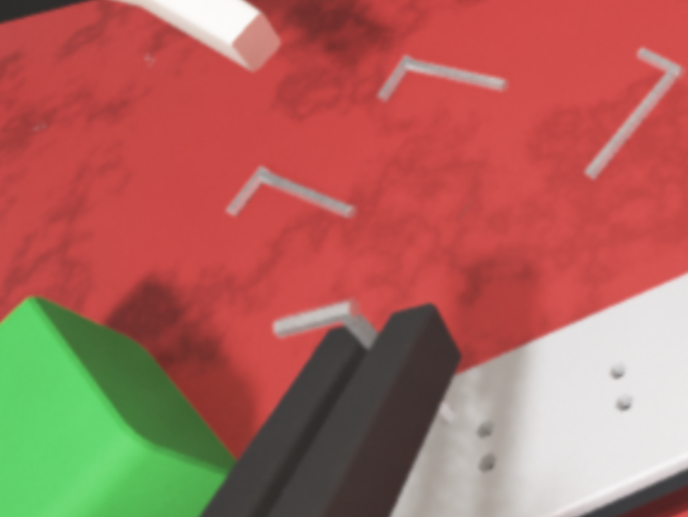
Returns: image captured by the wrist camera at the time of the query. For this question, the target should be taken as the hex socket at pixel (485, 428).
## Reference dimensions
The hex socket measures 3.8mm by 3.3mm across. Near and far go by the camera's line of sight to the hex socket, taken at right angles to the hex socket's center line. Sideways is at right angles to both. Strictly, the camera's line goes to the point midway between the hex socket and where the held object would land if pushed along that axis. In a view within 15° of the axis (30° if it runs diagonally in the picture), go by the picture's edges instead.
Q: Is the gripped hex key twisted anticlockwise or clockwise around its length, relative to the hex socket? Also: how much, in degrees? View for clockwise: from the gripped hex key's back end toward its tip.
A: Hard to tell from this view: somewhere between 35° clockwise and 9° anticlockwise. I'd look again from closer, or from another side.
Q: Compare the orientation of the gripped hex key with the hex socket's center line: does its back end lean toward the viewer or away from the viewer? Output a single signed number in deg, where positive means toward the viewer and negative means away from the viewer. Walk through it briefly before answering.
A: If it were straight, the gripped hex key would be seen about 44° from end-on
It's seen about 44° from end-on
Its back end leans 44 - 44 = 0°
Final answer: 0
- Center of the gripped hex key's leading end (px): (448, 417)
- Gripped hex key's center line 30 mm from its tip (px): (357, 323)
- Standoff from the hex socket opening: 11.0 mm
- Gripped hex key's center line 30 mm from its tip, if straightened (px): (357, 323)
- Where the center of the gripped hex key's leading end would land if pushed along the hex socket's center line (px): (476, 447)
